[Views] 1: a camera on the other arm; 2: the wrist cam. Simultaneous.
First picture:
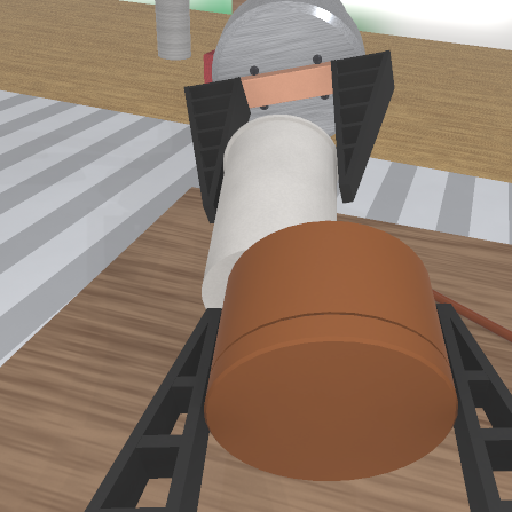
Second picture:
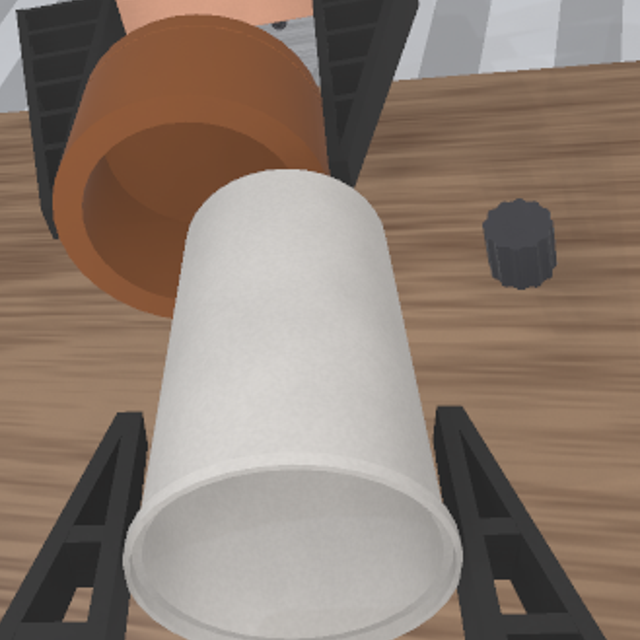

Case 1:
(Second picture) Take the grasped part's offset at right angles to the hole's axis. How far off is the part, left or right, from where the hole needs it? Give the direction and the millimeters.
19.4 mm right
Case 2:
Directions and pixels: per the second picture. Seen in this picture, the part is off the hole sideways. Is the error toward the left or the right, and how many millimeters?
Toward the right, 19.4 mm
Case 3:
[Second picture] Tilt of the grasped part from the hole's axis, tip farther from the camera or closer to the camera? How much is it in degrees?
0.0°
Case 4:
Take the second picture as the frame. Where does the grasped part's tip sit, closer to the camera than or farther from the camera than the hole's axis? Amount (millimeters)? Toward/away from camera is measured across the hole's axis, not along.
2.2 mm farther
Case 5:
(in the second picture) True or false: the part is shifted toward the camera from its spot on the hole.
False
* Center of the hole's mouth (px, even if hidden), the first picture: [328, 299]
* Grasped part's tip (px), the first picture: [269, 297]
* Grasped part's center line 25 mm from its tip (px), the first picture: [274, 242]
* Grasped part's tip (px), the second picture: [286, 252]
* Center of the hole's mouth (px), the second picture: [194, 218]
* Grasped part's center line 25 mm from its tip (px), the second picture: [287, 337]
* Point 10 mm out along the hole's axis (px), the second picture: [190, 247]
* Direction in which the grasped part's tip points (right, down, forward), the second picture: [-0.01, -0.61, 0.80]
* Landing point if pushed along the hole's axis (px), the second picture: [285, 230]
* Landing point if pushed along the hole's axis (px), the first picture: [267, 316]
